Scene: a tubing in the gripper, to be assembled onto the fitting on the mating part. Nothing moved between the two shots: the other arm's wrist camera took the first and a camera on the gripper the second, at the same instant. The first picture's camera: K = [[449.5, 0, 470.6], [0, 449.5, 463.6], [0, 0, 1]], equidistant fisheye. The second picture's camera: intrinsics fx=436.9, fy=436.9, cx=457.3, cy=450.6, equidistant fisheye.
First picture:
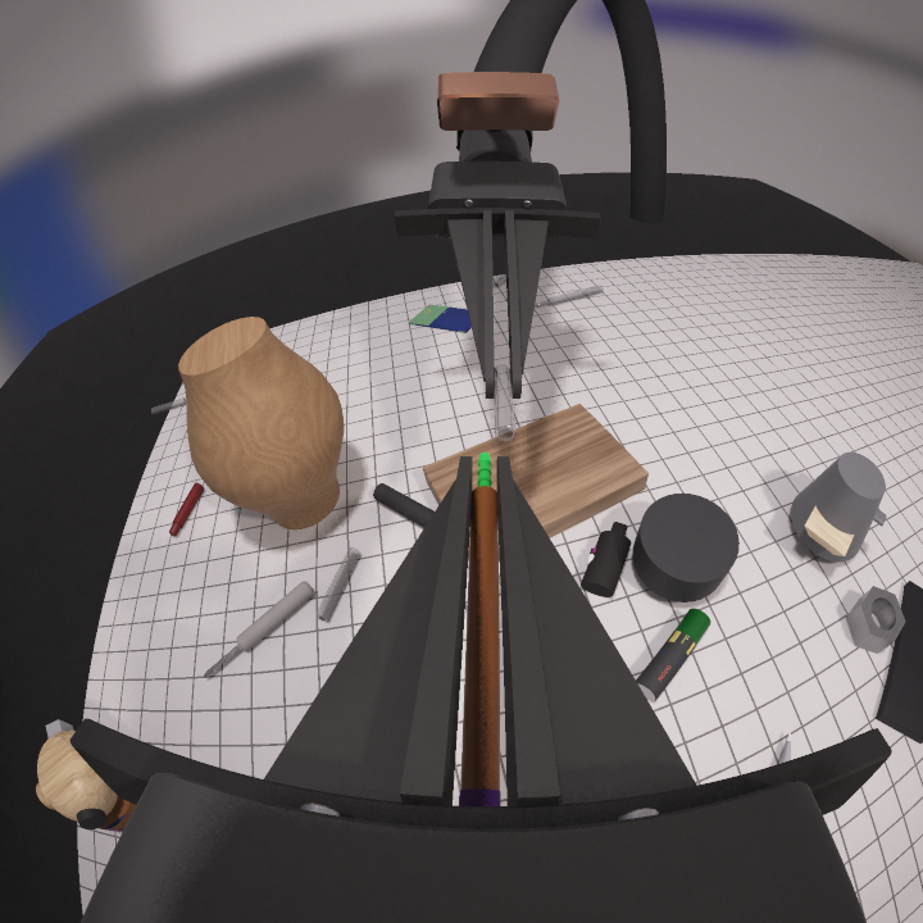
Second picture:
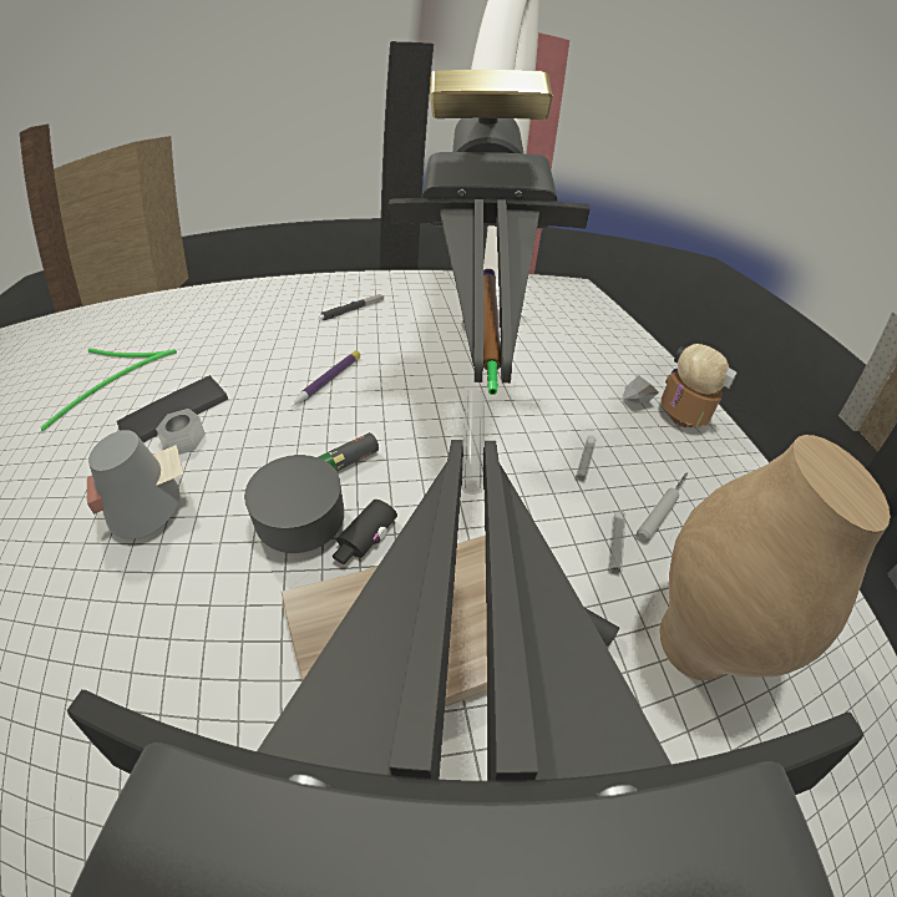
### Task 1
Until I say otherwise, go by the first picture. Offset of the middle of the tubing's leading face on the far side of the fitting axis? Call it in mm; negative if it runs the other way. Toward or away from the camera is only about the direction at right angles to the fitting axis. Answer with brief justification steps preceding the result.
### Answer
The first picture: leading end at (505, 434), fitting at (484, 456)
The second picture: leading end at (474, 396), fitting at (492, 391)
Let g be the gap along the axis, d the offset away from the first picture's camera, and s the offset to the right in the first picture
s ≈ 7.9 mm
In the first picture it looks 8.3 mm out along the axis: 0.65 g - 0.76 d + 0.03 s = 8.3
In the second picture it looks 1.8 mm out along the axis: 0.64 g + 0.77 d - 0.08 s = 1.8
Solving: g = 8.2 mm, d = -3.6 mm
Final answer: -3.6

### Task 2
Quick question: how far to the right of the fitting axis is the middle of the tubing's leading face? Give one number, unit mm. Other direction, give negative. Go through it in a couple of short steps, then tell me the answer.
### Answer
Leading end at (505, 434), fitting at (484, 456)
Gap along the axis ≈ 8.2 mm
Pushed straight on, it lands at (506, 448)
Its miss has a component of 21.7 px right
Scale that way ≈ 2.75 px/mm
Offset = 21.7 / 2.75 = 7.9 mm
Final answer: 7.9

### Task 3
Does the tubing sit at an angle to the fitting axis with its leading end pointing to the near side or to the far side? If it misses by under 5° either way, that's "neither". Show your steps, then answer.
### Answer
Leading end at (505, 434)
30 mm back along its center line: (503, 391)
If it were straight, that would be at (503, 391)
The difference has a component of 0.0 px to the near side
At about 1.97 px/mm, that's 0.0 / 1.97 = 0.0 mm
Its tail end leans asin(0.0 / 30) = 0° that way
Final answer: neither
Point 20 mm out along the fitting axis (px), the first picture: (484, 423)
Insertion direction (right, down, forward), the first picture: [-0.03, 0.67, -0.75]
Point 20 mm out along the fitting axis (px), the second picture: (493, 423)
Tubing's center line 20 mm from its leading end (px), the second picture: (473, 431)
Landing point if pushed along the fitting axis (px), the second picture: (474, 384)
